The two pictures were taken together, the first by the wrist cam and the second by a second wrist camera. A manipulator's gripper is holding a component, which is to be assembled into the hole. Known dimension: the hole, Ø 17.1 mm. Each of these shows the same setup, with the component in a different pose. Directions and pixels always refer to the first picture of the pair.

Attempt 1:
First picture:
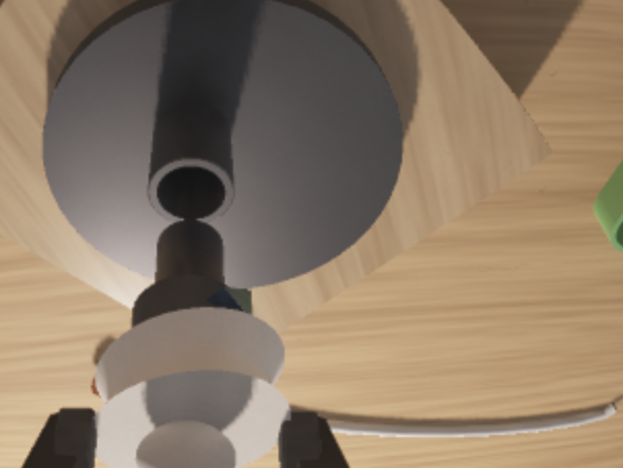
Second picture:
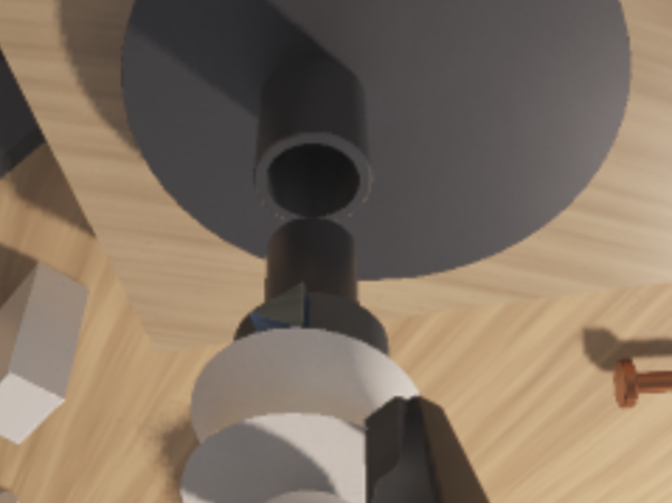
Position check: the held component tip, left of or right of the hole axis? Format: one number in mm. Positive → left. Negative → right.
0
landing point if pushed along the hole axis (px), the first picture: x=191, y=193

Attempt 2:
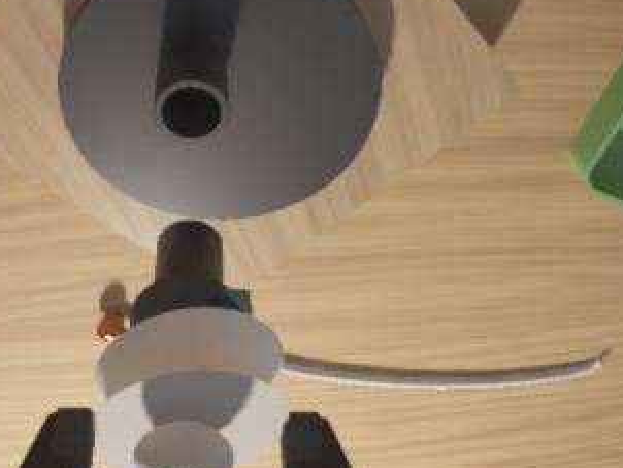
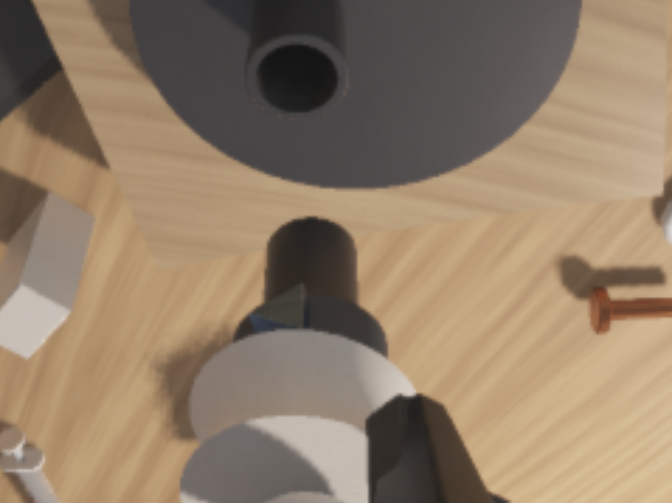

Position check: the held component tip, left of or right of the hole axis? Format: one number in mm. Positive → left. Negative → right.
0
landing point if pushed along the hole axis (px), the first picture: x=192, y=124

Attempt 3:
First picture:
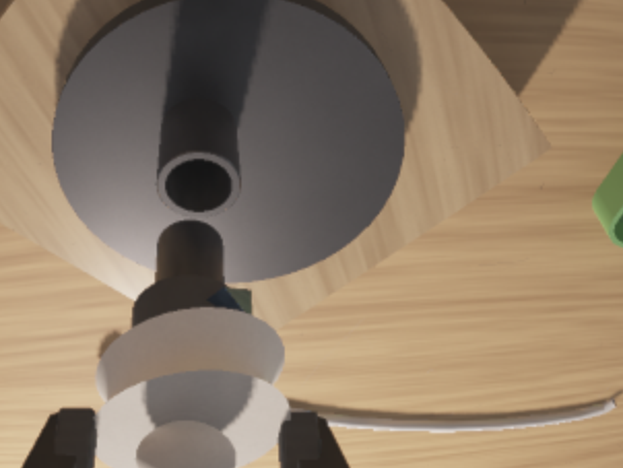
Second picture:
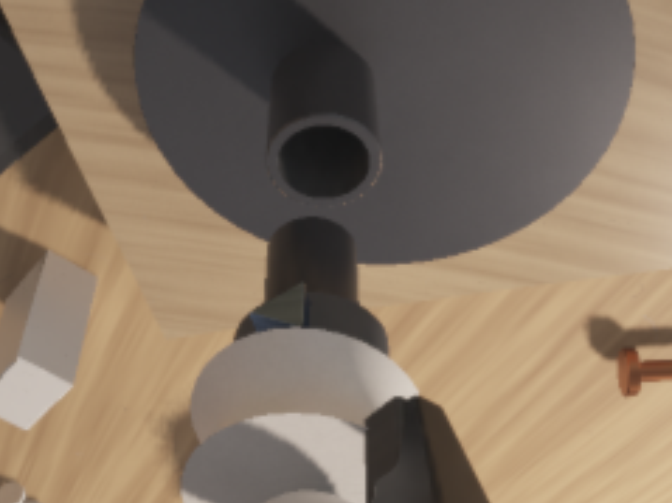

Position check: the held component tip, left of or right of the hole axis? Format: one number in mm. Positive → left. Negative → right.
+2
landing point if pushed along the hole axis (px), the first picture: x=191, y=182

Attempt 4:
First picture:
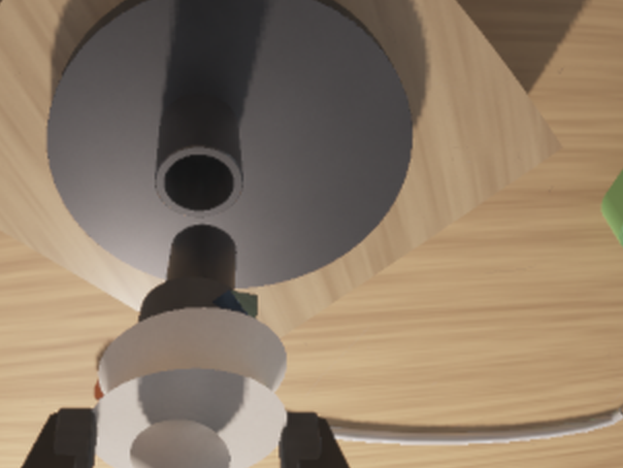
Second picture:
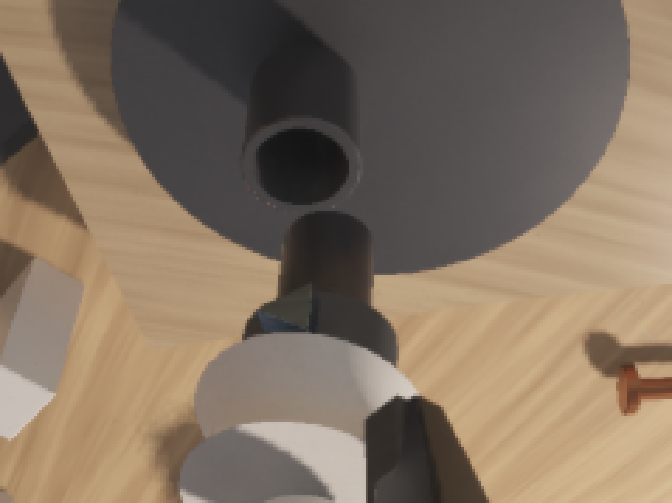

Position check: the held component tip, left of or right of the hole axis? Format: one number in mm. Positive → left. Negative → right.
-1
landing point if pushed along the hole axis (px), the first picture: x=203, y=202

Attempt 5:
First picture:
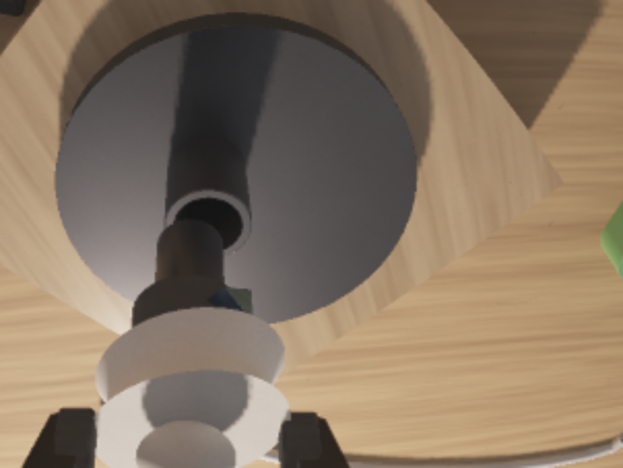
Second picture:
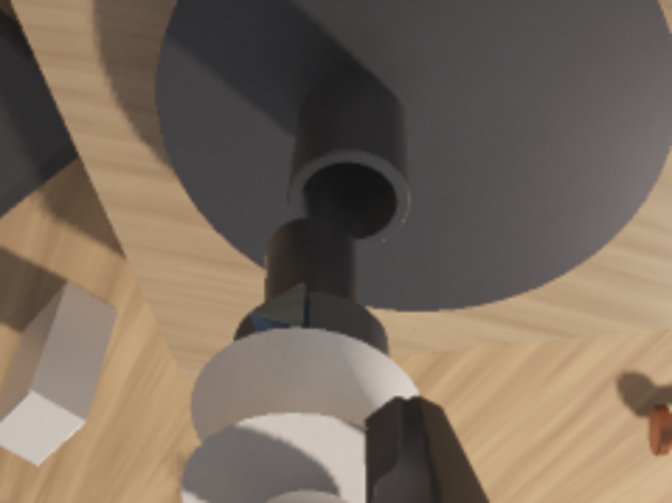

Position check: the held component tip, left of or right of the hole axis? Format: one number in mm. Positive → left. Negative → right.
+4
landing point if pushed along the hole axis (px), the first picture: x=190, y=212
